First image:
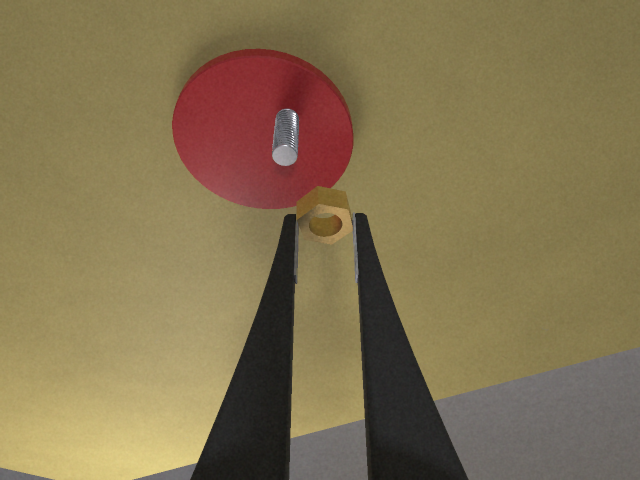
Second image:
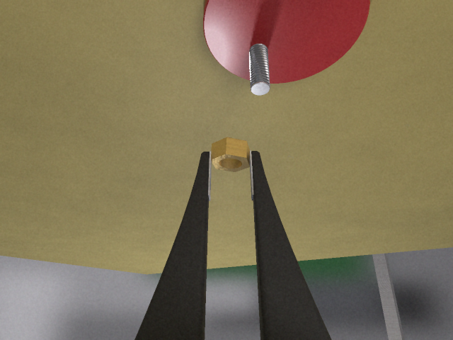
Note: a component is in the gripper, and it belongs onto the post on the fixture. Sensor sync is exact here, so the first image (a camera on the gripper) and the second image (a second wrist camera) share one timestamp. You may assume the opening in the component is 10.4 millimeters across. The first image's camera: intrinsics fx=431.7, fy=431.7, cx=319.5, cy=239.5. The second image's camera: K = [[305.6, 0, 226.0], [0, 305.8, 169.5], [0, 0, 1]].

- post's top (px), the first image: [284, 156]
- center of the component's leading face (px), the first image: [324, 206]
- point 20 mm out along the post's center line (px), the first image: [282, 191]
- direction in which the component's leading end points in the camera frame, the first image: [-0.05, -0.73, 0.68]
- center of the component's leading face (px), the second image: [231, 146]
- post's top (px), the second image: [260, 89]
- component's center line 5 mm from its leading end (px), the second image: [230, 156]
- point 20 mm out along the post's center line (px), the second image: [262, 123]
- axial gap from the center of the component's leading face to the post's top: 31.0 mm
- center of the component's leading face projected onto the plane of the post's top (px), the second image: [231, 92]
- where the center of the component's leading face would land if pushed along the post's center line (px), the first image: [322, 149]
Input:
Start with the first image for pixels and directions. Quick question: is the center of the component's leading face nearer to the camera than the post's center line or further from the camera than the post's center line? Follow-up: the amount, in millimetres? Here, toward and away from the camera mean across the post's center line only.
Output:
3.5 mm nearer
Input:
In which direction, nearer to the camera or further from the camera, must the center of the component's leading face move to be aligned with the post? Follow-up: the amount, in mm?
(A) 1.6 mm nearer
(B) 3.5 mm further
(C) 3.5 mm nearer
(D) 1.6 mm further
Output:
B
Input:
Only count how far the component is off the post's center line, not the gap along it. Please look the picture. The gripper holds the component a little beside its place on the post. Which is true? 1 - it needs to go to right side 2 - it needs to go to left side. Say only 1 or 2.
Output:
2
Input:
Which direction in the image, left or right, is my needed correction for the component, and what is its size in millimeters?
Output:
Left, 14.1 mm
